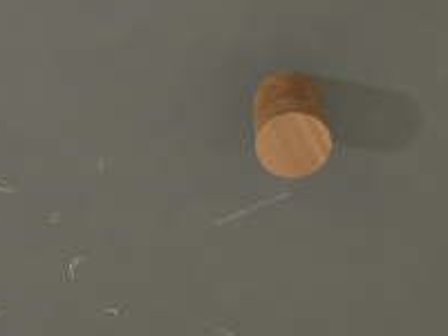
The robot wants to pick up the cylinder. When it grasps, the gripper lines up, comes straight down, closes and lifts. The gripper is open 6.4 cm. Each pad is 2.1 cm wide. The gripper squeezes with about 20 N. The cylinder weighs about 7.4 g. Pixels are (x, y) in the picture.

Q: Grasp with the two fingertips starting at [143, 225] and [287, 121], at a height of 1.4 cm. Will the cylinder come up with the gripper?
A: No.
